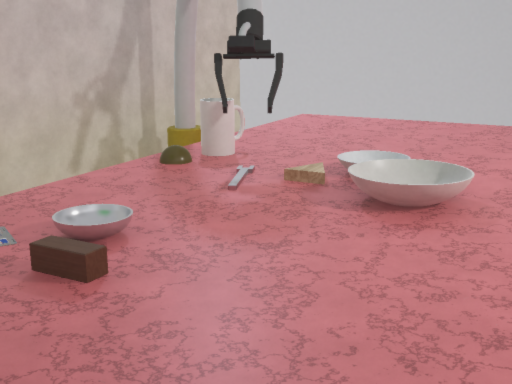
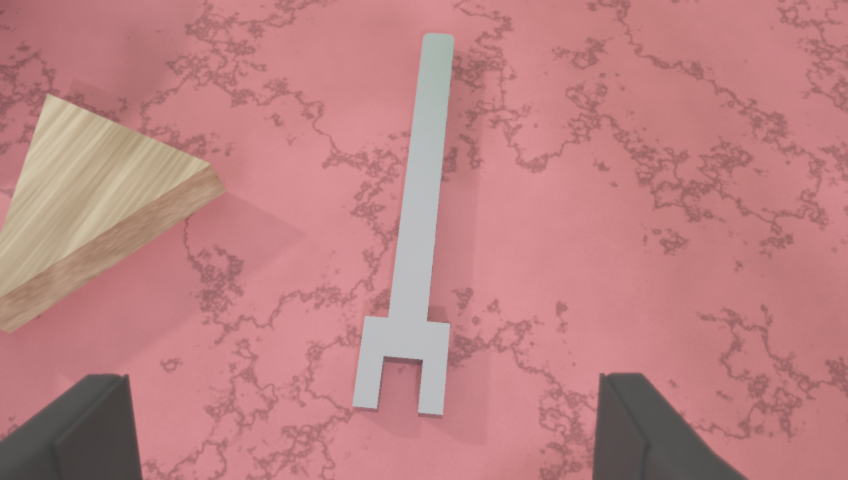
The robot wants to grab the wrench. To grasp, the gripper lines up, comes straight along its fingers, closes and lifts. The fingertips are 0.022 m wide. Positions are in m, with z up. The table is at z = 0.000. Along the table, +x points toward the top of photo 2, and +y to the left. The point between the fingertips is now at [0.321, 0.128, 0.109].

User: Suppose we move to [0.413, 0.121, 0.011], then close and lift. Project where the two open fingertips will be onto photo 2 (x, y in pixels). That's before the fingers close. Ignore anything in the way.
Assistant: [317, 216] and [522, 215]

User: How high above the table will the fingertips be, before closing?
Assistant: 0.011 m

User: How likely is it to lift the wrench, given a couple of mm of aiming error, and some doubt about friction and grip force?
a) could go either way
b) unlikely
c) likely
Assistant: c

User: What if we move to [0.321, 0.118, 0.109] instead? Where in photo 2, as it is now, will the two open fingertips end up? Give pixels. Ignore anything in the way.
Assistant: [198, 434] and [656, 432]

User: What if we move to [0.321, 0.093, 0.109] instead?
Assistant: [349, 433] and [808, 432]
